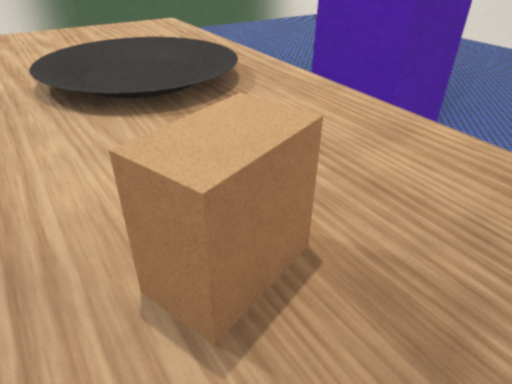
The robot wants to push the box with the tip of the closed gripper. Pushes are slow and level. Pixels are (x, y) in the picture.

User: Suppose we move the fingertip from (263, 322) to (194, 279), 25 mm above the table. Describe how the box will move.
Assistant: It slides, and turns clockwise by about 15° (seen from above).
